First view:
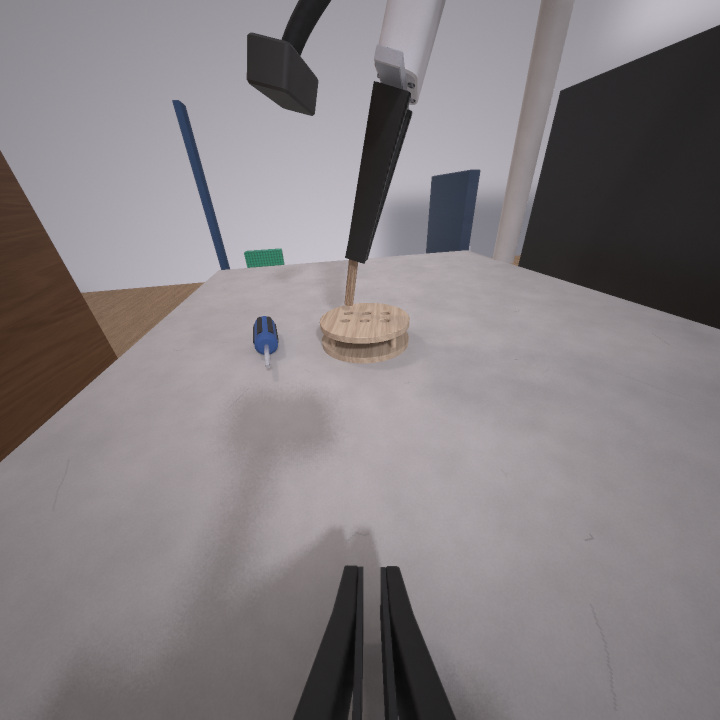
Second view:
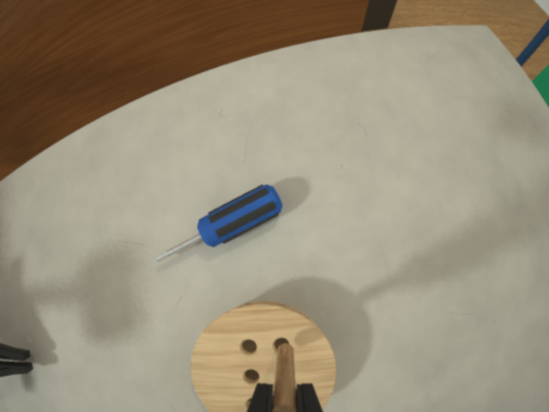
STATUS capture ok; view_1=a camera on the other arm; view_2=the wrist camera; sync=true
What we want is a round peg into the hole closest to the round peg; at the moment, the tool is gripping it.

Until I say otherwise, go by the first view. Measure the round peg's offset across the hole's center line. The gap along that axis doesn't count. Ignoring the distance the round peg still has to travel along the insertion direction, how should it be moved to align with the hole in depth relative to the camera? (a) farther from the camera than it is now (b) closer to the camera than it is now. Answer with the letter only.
b
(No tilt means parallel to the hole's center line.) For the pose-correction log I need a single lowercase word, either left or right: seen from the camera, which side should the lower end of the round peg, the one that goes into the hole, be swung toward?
right
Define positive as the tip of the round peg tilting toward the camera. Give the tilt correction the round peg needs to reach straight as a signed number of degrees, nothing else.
3
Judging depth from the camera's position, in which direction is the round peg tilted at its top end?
Toward the camera's position
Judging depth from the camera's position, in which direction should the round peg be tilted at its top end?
Away from the camera's position
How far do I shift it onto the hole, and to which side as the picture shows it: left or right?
1.4 mm to the left
